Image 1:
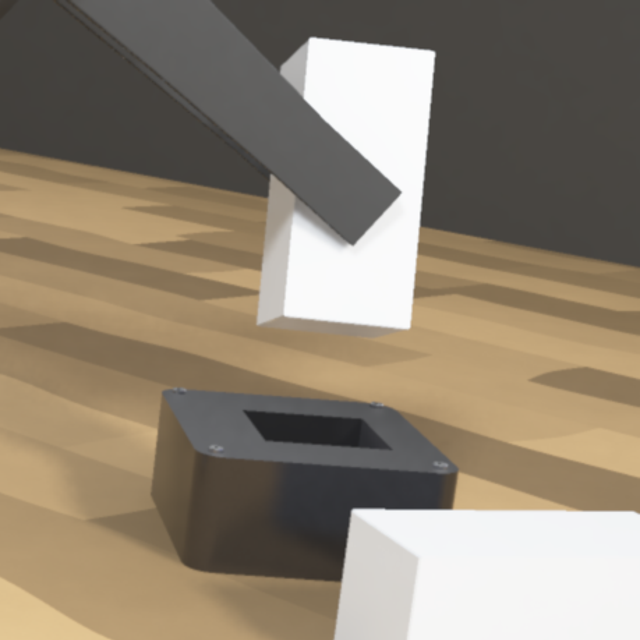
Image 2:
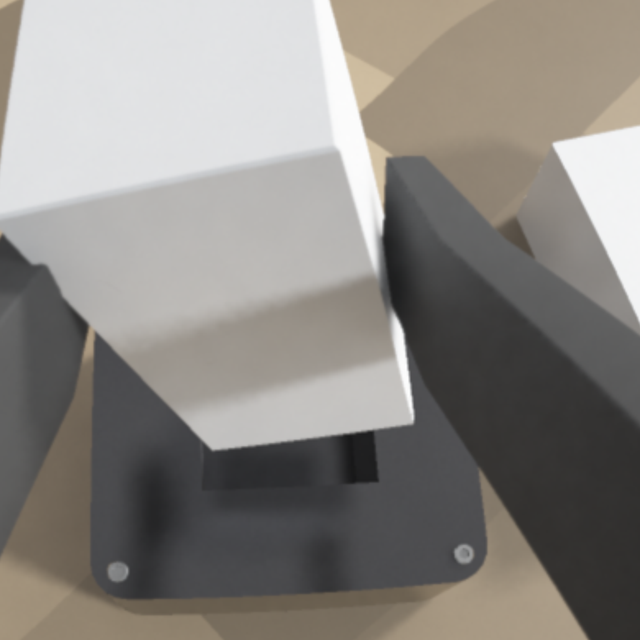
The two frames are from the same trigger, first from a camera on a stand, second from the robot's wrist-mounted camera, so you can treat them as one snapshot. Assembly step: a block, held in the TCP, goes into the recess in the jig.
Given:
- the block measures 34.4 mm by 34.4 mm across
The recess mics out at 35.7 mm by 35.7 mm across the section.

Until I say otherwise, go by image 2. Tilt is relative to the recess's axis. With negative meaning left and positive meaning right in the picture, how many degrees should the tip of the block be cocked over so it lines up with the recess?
-16°

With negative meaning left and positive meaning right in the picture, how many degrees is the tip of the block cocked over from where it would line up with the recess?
16°

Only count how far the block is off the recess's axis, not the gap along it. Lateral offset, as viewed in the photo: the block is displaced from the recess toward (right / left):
Right
